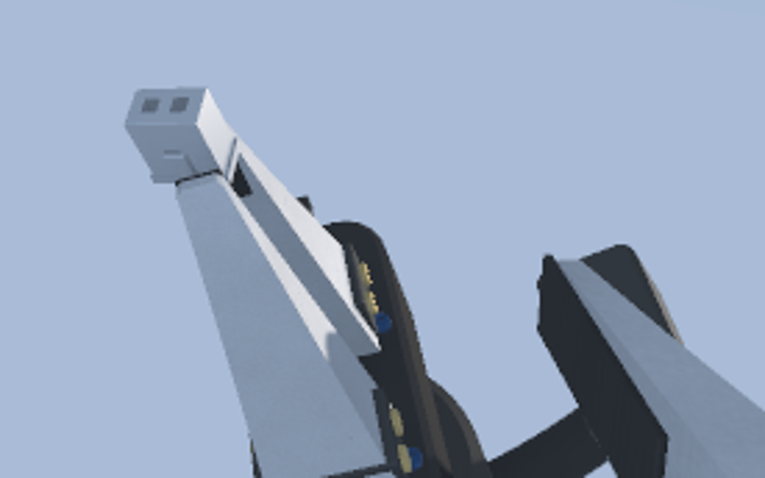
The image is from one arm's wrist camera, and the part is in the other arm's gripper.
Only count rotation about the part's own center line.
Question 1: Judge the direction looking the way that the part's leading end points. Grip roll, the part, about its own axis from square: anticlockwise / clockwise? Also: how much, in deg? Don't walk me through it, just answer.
18 deg anticlockwise
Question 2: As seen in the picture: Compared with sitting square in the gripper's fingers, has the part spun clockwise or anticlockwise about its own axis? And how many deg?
18 deg clockwise
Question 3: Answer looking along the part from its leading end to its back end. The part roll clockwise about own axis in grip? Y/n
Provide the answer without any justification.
Yes
